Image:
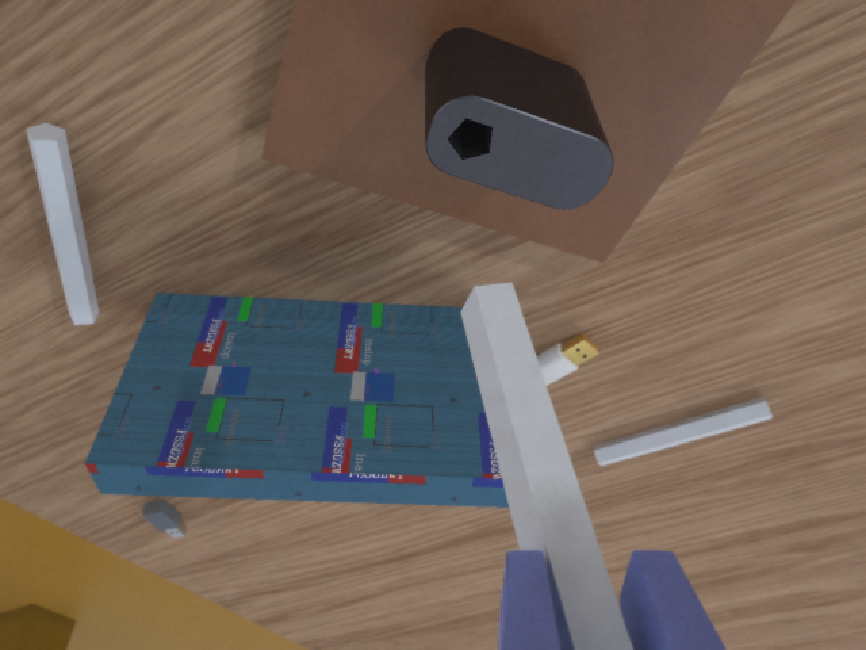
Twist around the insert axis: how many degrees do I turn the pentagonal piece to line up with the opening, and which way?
20.1°, clockwise

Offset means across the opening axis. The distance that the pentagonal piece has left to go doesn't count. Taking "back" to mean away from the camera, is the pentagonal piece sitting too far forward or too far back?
too far forward

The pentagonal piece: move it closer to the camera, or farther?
Farther

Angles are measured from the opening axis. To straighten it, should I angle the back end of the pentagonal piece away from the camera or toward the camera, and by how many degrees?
Toward the camera, 5.2 degrees

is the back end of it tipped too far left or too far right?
right

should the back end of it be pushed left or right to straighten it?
left
